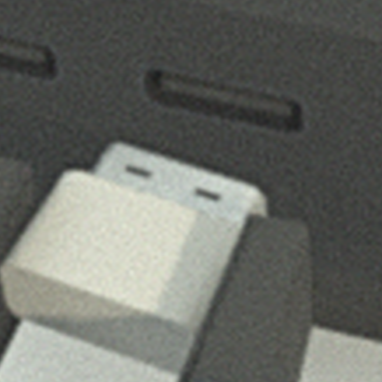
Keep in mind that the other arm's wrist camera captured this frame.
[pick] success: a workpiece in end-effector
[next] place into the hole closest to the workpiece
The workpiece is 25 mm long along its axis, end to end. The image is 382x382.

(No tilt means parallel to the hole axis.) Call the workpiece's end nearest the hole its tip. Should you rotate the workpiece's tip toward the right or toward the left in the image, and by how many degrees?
Toward the left, 6.4°

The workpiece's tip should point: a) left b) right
a
